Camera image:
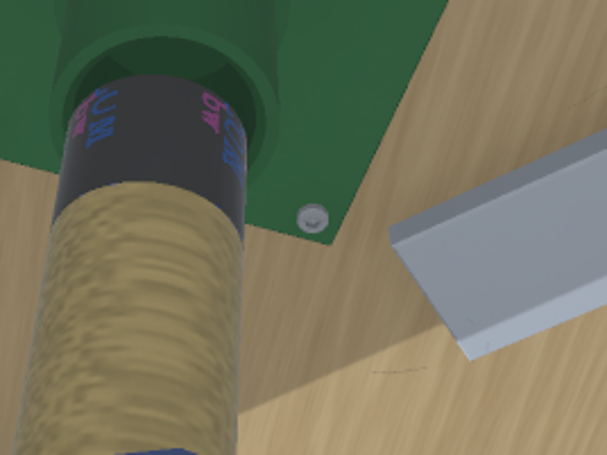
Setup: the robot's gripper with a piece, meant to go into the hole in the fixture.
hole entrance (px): (164, 124)
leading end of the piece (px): (157, 142)
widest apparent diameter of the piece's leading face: 180 px
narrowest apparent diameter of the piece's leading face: 134 px
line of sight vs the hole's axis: 34°
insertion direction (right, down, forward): [-0.01, -0.58, 0.81]
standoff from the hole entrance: 2 mm
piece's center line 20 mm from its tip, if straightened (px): (149, 251)
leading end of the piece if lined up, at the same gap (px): (163, 135)
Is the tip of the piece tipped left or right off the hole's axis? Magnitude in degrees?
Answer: 1° right
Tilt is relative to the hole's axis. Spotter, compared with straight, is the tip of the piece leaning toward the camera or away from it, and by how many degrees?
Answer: Toward the camera, 6°
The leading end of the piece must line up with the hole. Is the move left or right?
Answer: right
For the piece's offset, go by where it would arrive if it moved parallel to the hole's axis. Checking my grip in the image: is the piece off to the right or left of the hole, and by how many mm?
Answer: Left, 1 mm
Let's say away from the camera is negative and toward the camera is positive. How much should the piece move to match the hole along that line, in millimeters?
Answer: +1 mm
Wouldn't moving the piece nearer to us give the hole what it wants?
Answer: Yes
